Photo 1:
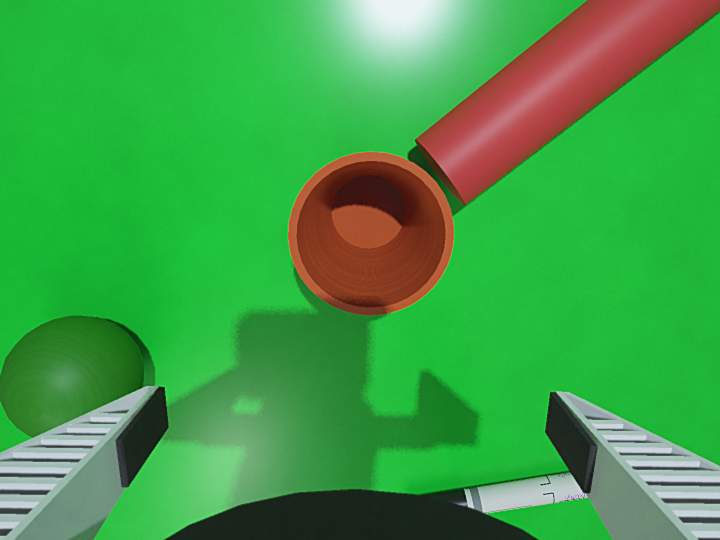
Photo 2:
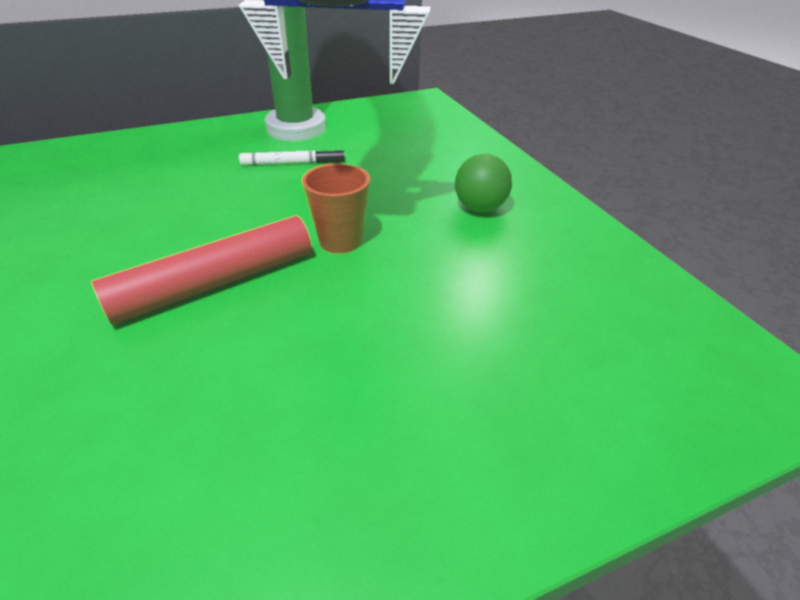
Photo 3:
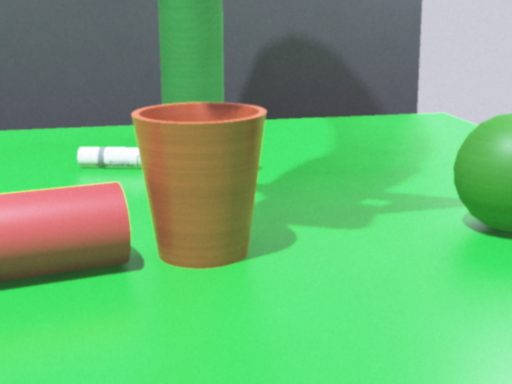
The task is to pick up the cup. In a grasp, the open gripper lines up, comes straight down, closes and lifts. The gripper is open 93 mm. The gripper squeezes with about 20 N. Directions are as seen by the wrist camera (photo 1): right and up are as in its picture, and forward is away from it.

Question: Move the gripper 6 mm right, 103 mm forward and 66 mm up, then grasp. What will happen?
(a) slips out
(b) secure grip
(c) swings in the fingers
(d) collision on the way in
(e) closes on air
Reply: b
